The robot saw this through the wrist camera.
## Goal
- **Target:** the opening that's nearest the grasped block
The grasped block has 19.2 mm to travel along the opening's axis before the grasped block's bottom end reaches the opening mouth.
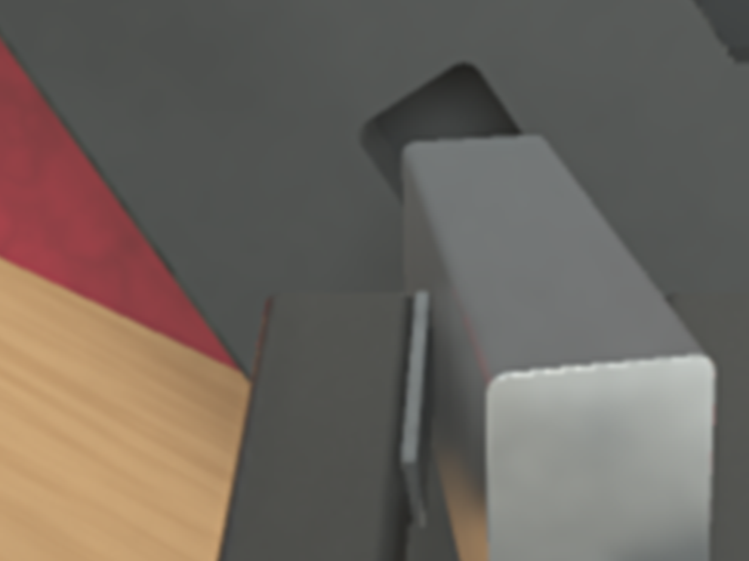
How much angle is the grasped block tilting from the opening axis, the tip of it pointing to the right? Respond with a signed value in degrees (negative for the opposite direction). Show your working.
Tip at [476, 240]
50 mm back along its center line: [585, 487]
If it were straight, that would be at [396, 484]
The difference has a component of 180.1 px to the right
At about 13.63 px/mm, that's 180.1 / 13.63 = 13.2 mm
Its tail end leans asin(13.2 / 50) = 15° that way, so its tip points to the left
=> -15
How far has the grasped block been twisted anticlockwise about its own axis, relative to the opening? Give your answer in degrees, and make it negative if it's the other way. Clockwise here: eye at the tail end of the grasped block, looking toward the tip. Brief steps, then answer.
Across its tip, its midline runs from [404, 246] to [546, 235]
Matched to the opening, that would run from [416, 283] to [534, 198]
So it's rolled about 34° clockwise
=> -34
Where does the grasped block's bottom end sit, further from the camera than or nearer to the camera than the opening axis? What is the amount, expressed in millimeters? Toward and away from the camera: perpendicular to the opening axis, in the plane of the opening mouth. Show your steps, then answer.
Tip at [476, 240], opening at [467, 176]
Gap along the axis ≈ 19.2 mm
Pushed straight in, it lands at [493, 187]
Its miss has a component of 0.4 px further from the camera
Scale that way ≈ 7.5 px/mm
Offset = 0.4 / 7.5 = 0.1 mm
=> further, 0.1 mm
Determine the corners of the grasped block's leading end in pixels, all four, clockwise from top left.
[402, 142], [546, 134], [545, 333], [405, 346]
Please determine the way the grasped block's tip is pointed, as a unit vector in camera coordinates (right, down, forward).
[-0.21, -0.18, 0.96]
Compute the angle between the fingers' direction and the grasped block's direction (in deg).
33°
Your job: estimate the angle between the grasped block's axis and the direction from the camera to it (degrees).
23°
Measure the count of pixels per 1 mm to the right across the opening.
7.8
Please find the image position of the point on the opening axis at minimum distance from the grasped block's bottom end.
[446, 229]
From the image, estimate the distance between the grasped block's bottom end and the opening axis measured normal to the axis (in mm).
3.6 mm
